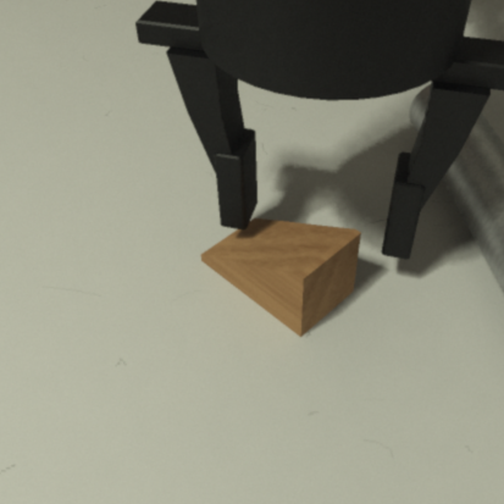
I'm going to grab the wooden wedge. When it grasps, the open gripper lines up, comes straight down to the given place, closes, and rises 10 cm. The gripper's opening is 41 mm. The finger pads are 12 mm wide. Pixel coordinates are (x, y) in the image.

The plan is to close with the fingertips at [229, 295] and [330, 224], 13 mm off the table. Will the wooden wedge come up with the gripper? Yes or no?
Yes
